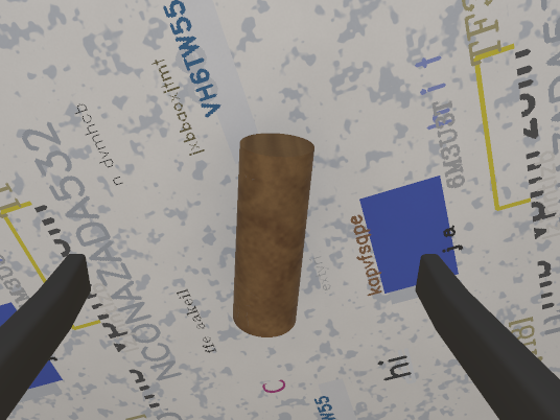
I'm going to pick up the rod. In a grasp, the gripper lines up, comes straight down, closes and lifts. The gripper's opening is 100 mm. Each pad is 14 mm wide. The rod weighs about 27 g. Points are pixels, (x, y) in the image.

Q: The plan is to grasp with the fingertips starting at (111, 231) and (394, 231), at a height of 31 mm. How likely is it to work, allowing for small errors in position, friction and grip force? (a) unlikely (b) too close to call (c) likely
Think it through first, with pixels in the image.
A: Way in: clear.
Between the pads: nothing. They close 4 mm short of it.
Answer: a
